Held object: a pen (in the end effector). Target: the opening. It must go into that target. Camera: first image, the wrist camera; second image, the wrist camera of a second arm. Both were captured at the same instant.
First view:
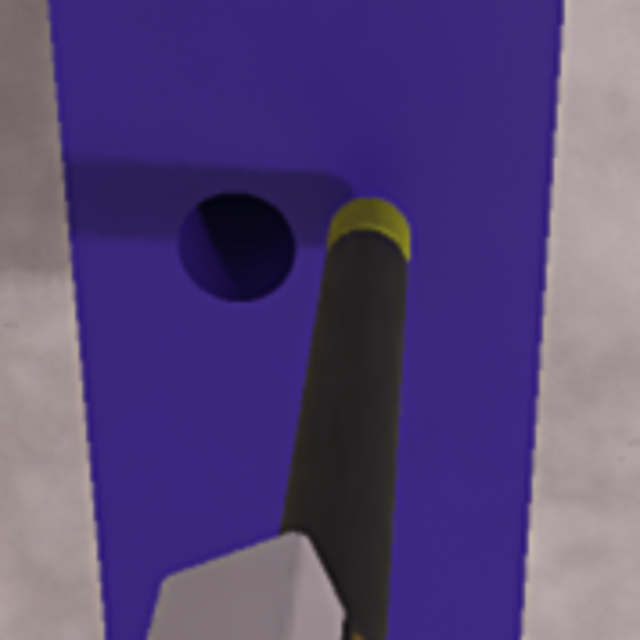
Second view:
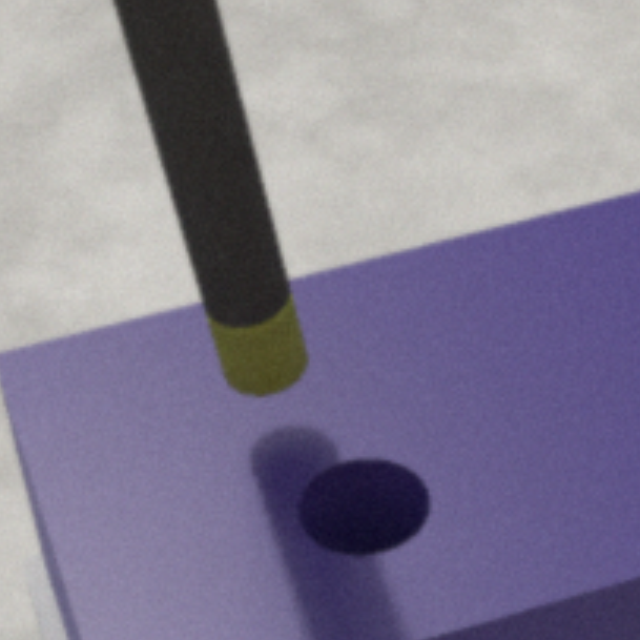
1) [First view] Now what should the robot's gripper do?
Swing the pen's rear end 2° to the right and 5° further from the camera, pivoting on its leading end. Move the pen 15.1 mm to the left and 6.7 mm further from the camera. Then guide it straight in.
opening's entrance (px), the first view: [237, 248]
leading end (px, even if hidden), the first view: [369, 234]
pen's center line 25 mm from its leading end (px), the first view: [361, 313]
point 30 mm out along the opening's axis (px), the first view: [220, 366]
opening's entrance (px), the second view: [364, 506]
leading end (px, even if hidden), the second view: [267, 370]
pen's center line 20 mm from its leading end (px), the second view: [230, 237]
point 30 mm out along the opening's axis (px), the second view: [339, 296]
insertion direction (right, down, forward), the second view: [0.00, 0.68, 0.73]
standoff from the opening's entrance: 7.6 mm
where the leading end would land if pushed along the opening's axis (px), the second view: [274, 420]
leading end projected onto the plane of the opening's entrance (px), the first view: [370, 207]
